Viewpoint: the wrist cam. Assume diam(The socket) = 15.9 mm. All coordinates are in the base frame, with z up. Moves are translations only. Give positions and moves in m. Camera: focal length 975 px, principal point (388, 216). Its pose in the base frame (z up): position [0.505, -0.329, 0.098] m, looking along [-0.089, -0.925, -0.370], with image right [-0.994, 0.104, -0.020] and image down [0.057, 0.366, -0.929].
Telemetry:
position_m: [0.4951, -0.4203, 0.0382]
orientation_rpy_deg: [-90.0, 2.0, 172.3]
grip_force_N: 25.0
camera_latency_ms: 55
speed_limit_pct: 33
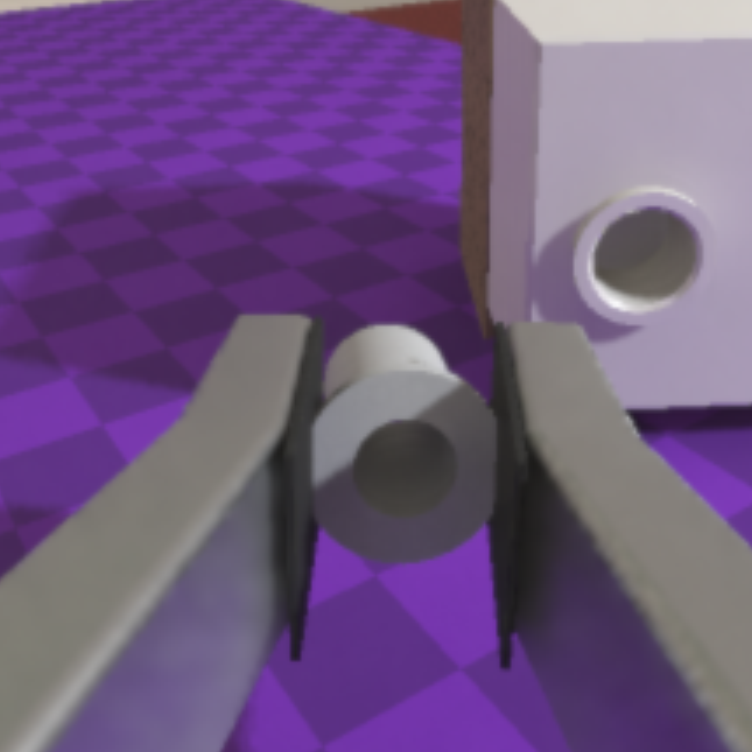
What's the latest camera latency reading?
55 ms
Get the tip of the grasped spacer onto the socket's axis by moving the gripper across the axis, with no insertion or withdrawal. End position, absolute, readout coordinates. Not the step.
[0.4547, -0.4178, 0.0408]
